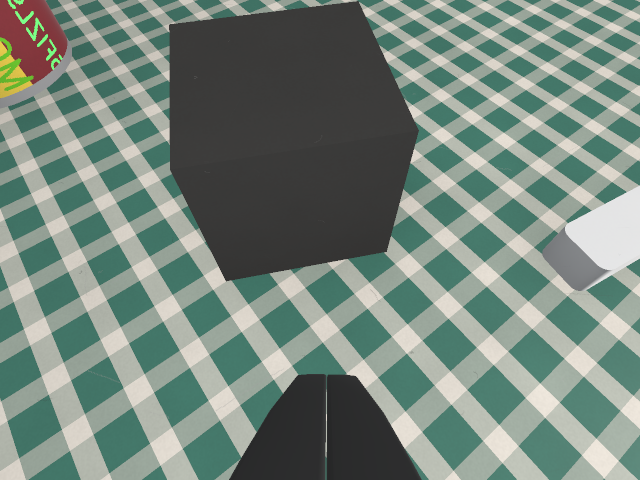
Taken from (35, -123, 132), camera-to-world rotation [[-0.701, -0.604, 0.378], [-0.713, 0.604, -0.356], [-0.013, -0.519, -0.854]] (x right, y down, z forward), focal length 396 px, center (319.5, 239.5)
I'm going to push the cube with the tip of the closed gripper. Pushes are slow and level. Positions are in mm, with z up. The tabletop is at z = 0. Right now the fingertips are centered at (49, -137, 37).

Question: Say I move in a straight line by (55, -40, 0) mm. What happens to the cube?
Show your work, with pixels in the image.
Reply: The push goes from (326, 382) to (292, 163).
In the image, it goes mostly up.
The center of mass is at (288, 149). Projected to the push's height, it's at (286, 135).
The push's line passes through the center of mass.
Pushing up, through the center of mass, slides it with almost no turn.
Answer: It slides along with almost no turn.
